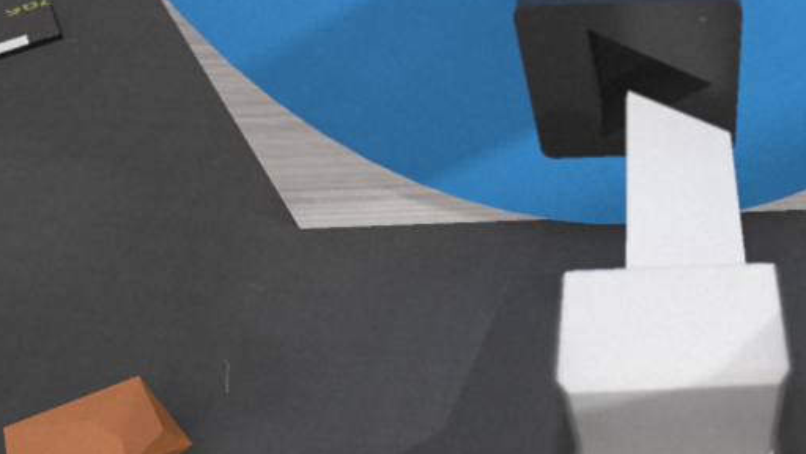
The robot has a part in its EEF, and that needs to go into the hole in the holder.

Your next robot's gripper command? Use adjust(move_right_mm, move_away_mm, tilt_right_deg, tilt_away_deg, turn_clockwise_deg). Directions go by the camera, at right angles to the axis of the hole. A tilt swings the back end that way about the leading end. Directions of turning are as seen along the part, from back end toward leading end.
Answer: adjust(-4.4, -5.7, 0, 0, 0)
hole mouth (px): (633, 86)
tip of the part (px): (664, 135)
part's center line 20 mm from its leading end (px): (668, 235)
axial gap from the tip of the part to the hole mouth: 5 mm
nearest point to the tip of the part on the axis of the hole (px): (633, 106)
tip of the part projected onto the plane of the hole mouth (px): (663, 115)
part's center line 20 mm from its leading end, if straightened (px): (668, 235)
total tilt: 0°
